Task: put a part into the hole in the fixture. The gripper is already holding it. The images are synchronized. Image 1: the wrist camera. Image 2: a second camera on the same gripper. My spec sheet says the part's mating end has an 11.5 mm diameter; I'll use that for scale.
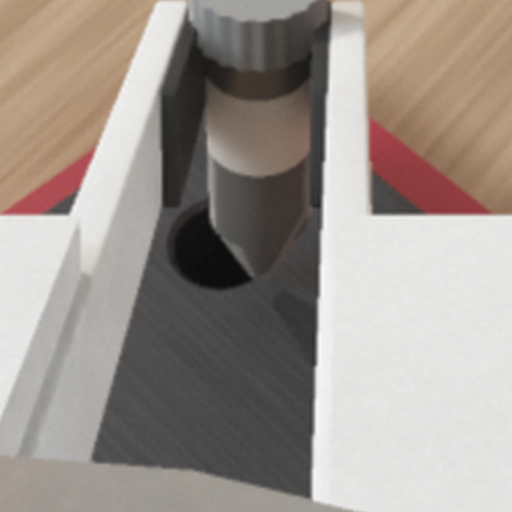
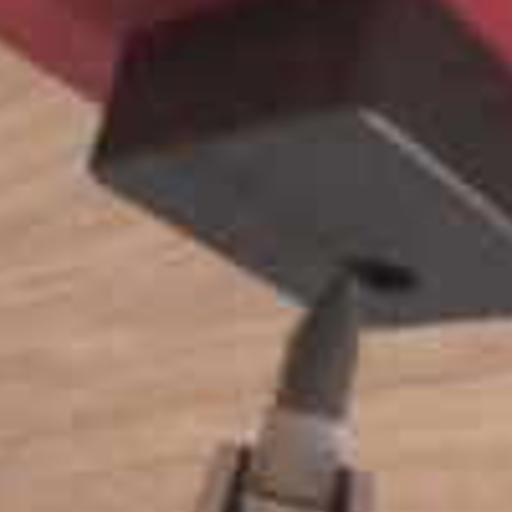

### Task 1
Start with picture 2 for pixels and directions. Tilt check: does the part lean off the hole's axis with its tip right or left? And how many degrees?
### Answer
Right, 1.5°
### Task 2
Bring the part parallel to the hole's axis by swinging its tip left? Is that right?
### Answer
Yes
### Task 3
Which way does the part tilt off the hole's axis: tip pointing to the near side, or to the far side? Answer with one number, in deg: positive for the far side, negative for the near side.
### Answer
-4.9
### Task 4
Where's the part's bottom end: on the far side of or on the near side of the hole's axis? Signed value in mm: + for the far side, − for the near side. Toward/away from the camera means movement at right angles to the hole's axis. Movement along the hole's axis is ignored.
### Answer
-6.0
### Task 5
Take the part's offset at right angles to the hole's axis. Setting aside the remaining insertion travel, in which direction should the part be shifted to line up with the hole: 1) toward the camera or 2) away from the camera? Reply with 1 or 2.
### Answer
2
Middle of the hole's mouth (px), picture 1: [223, 241]
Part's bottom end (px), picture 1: [261, 270]
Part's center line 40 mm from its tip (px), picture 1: [258, 15]
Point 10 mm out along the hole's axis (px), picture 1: [219, 190]
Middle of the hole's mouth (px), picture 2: [374, 277]
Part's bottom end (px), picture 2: [342, 272]
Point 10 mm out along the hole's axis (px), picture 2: [362, 340]
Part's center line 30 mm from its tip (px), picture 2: [294, 476]
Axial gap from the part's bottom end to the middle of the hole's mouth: 2.5 mm
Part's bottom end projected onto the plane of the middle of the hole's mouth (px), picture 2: [346, 256]
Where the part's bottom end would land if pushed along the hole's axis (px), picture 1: [262, 283]
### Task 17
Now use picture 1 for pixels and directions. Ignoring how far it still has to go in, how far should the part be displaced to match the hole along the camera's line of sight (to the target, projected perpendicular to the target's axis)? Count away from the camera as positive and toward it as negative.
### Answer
+6.4 mm
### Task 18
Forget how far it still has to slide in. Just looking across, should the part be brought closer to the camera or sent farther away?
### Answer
farther away
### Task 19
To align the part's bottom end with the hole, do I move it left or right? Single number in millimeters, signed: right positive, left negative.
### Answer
-4.3
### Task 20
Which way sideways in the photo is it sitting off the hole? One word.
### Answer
right
